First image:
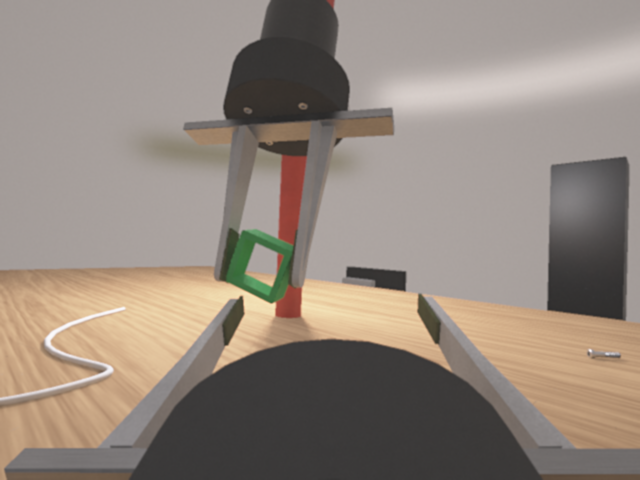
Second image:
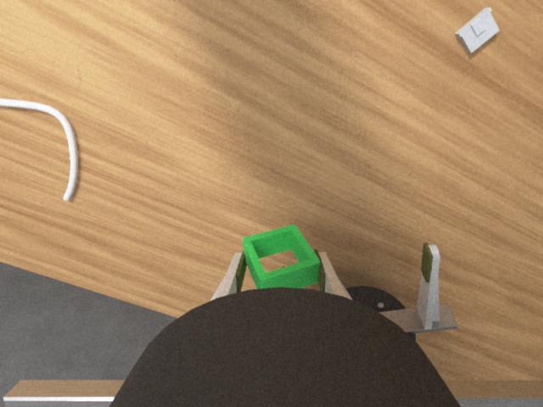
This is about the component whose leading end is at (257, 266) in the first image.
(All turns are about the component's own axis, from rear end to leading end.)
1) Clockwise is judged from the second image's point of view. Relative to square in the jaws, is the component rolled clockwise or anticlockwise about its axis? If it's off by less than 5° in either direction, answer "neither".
Anticlockwise
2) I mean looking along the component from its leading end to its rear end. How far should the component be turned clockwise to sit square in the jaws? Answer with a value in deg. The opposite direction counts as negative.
-21
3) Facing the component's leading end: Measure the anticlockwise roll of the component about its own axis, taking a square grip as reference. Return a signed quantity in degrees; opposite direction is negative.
-21
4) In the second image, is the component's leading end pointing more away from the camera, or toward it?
Away
